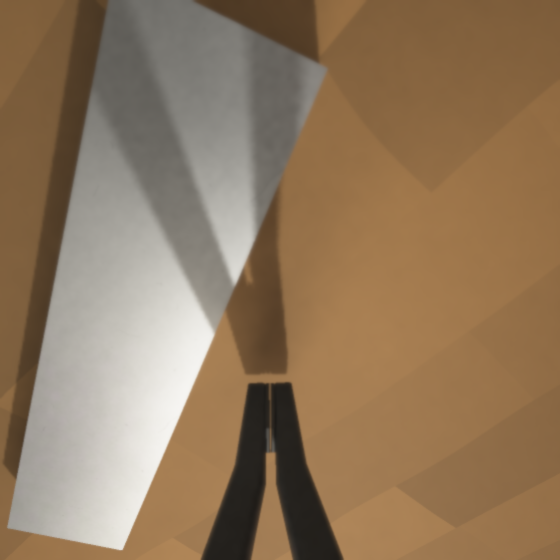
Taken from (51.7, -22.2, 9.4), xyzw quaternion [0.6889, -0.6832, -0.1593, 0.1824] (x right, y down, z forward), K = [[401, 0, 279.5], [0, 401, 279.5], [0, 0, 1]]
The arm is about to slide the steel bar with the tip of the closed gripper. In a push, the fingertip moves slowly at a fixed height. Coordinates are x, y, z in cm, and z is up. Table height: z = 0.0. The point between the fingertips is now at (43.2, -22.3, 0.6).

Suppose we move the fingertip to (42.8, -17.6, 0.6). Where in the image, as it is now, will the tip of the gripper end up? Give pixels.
(110, 407)

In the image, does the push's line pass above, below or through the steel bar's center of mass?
Below it

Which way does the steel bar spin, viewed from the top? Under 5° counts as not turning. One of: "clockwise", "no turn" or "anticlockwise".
clockwise
